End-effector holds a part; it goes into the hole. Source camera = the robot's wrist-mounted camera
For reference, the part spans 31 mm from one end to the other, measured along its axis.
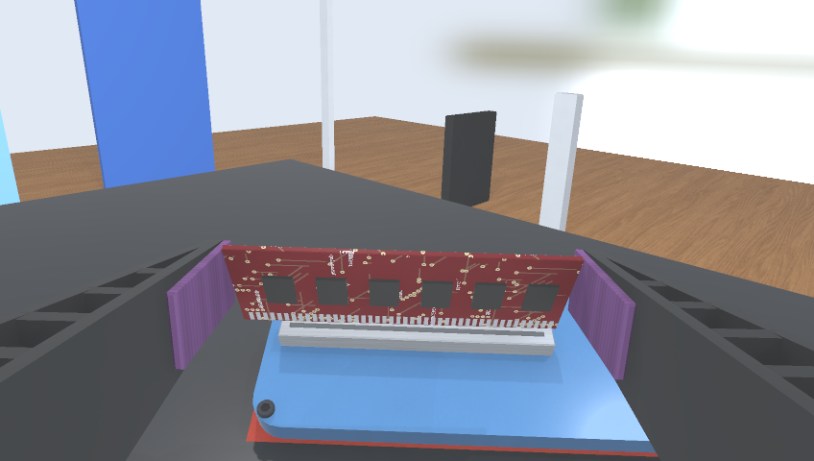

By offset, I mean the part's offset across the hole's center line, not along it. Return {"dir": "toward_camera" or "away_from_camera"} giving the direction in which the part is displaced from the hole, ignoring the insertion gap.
{"dir": "toward_camera"}
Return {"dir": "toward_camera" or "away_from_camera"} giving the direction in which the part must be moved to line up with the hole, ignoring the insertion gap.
{"dir": "away_from_camera"}
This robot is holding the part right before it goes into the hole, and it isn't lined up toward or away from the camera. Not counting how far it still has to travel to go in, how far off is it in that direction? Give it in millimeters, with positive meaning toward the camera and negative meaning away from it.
+17.8 mm
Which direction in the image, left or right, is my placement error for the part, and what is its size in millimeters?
Left, 5.2 mm
